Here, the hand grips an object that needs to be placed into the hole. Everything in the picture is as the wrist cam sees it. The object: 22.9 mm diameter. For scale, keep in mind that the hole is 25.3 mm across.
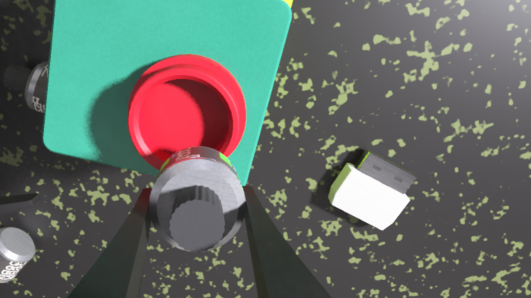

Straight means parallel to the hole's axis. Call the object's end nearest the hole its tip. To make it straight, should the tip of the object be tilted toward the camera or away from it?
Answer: The tip should be tilted 11° toward the camera.
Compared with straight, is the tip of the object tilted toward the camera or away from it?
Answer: The tip is tilted 11° away from the camera.
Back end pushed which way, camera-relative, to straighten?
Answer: Away from the camera.
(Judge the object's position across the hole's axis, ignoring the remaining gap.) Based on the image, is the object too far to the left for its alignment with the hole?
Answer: No
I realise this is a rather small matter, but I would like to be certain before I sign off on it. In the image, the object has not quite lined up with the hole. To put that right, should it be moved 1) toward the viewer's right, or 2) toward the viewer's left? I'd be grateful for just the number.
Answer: 2
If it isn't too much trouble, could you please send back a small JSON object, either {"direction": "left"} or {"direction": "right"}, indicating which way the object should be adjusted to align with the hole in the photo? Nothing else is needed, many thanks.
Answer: {"direction": "left"}
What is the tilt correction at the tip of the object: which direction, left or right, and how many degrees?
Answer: Right, 2°
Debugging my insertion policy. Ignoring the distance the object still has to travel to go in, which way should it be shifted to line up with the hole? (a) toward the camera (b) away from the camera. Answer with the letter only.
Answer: a
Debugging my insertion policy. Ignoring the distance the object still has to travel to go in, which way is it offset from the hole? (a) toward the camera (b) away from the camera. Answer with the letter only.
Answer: b
